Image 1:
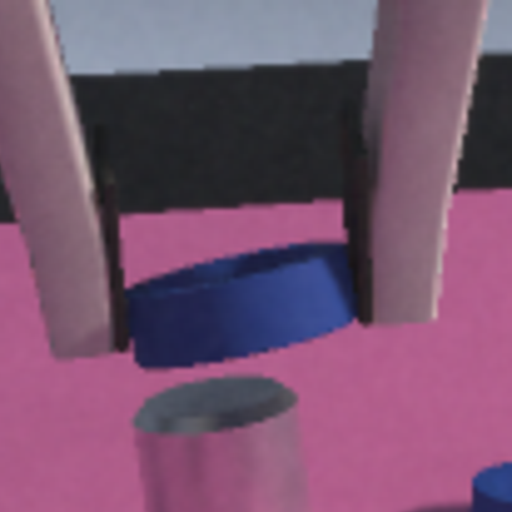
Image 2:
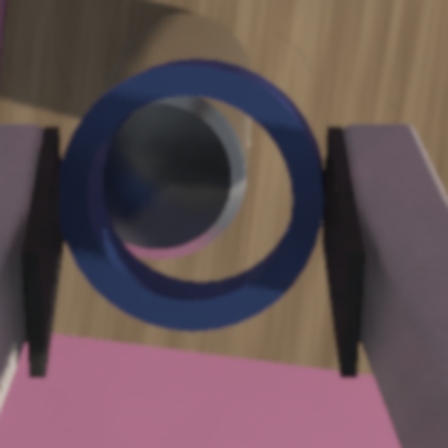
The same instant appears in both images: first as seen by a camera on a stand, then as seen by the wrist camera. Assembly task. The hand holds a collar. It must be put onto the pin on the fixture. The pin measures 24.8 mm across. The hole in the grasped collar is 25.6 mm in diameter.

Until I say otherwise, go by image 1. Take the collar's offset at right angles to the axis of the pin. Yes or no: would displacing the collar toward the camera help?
Yes

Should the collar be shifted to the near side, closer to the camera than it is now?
Yes

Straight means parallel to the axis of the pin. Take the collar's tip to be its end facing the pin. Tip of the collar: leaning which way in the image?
Right

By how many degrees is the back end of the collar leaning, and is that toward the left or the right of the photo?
4°, toward the left.

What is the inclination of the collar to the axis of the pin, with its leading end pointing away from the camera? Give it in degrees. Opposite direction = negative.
-7

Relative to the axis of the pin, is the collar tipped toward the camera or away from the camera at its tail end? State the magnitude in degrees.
away, 7 degrees
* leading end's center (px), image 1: [247, 341]
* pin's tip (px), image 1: [212, 396]
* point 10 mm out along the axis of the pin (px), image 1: [203, 329]
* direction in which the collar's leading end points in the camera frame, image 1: [0.22, 0.92, 0.34]
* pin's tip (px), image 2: [156, 177]
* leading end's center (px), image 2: [198, 184]
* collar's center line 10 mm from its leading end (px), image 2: [189, 197]
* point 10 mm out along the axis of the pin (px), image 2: [150, 198]
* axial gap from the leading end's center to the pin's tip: 7 mm
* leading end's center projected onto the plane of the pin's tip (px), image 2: [201, 170]
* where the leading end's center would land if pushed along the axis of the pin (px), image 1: [253, 387]

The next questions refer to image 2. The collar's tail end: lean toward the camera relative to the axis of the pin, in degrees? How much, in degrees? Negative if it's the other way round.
6

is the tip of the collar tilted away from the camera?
yes

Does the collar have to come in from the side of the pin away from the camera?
No

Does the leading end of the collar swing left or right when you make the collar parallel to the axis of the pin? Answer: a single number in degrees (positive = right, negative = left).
-5
